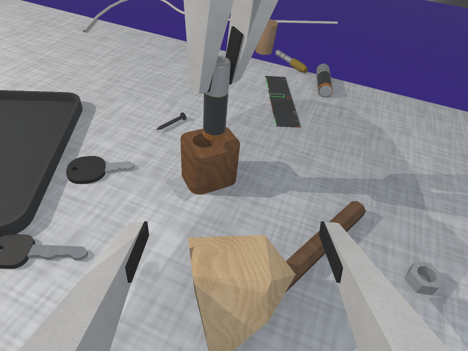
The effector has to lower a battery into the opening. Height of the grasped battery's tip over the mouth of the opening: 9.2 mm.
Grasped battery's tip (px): (214, 134)
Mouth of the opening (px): (203, 140)
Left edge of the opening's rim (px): (192, 140)
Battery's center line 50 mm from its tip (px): (217, 60)
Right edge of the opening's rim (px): (214, 141)
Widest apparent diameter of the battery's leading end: 22 px
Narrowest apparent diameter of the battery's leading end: 13 px
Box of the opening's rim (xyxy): [192, 133, 214, 147]
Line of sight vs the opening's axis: 52°
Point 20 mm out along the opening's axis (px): (204, 115)
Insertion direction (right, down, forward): [-0.08, 0.73, 0.68]
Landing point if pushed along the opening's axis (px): (213, 145)
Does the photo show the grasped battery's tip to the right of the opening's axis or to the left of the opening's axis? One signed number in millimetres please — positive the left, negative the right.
-6.6
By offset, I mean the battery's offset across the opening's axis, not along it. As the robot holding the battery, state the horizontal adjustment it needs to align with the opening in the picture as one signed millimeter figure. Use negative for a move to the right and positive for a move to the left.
+6.6 mm
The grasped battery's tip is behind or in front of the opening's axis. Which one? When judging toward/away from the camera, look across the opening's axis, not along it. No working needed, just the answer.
In front
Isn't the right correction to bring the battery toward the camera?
No
